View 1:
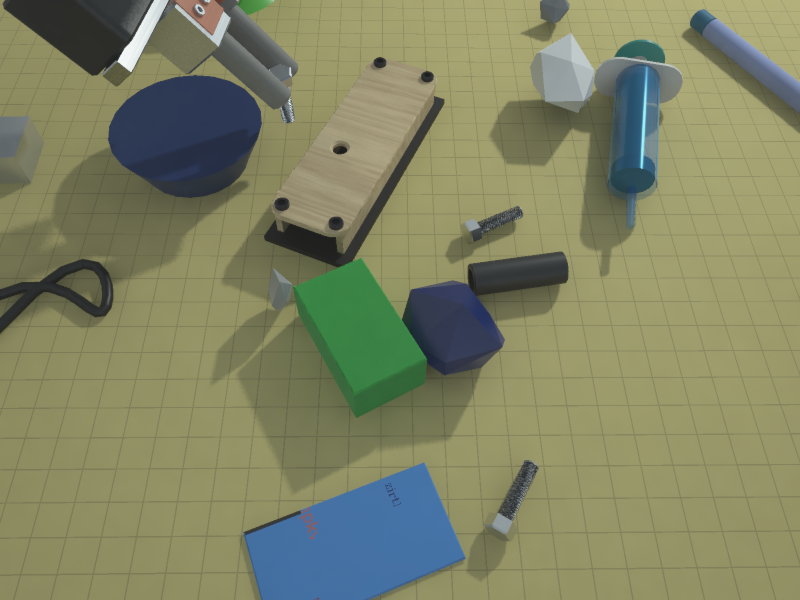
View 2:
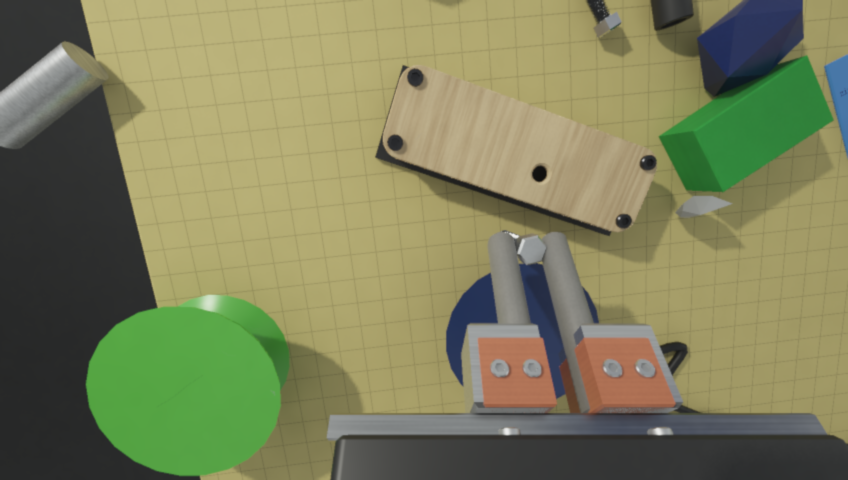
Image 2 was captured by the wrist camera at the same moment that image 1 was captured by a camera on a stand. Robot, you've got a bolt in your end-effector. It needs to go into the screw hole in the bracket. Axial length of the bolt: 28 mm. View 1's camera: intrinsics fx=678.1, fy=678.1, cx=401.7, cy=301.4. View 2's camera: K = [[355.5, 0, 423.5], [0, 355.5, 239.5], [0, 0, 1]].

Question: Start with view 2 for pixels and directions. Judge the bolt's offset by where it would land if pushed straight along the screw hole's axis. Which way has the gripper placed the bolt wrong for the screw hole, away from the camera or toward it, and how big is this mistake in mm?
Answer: Toward the camera, 7.8 mm.
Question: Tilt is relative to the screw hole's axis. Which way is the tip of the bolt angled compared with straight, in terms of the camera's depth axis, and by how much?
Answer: Toward the camera, 4.1°
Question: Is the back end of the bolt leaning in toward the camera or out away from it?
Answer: away
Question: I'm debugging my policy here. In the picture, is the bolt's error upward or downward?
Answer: Downward
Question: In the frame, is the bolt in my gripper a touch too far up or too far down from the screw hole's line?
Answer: down
